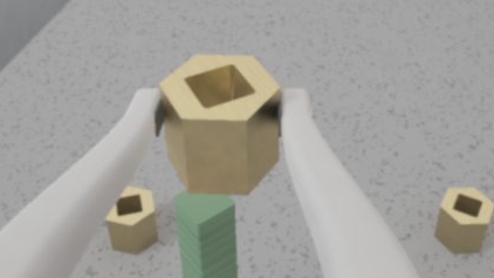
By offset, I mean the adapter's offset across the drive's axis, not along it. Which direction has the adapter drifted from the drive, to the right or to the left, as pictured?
It has drifted to the right.
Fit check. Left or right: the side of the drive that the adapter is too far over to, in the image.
Right
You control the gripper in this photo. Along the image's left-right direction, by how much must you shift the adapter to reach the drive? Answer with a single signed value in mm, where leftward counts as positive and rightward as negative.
+5.7 mm
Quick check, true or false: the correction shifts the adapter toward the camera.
False
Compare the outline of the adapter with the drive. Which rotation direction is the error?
Clockwise
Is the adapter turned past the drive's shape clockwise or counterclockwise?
clockwise
